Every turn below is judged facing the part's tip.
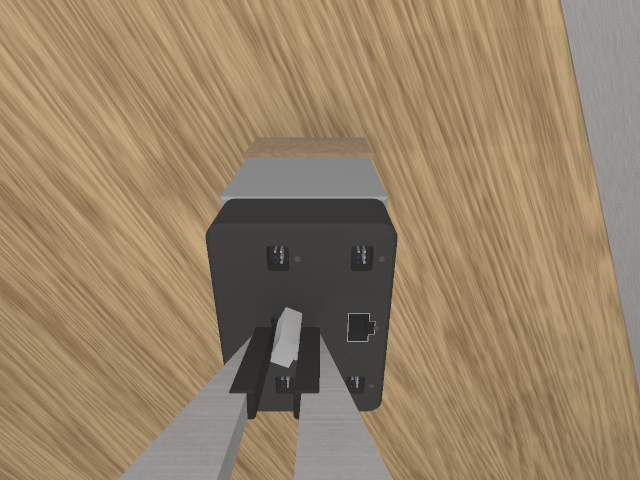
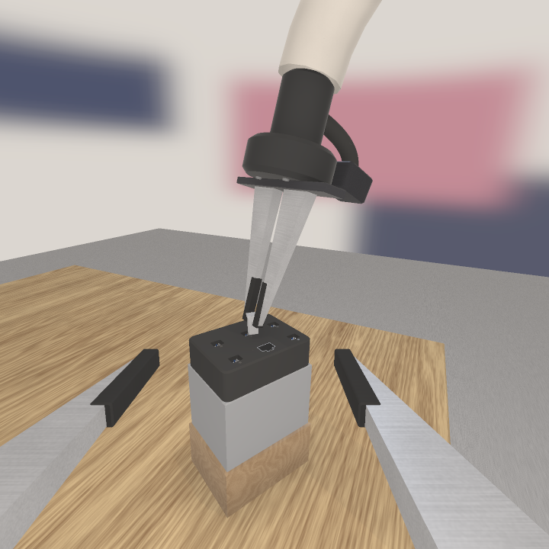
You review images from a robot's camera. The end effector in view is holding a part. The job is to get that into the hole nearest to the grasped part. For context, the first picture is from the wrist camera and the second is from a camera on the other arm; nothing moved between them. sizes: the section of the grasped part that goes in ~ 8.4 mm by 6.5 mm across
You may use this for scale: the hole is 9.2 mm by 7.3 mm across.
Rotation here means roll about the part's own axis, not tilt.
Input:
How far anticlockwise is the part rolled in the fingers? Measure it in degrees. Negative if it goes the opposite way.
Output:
25
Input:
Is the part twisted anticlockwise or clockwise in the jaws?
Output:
Anticlockwise
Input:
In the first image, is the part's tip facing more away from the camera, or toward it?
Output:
Away
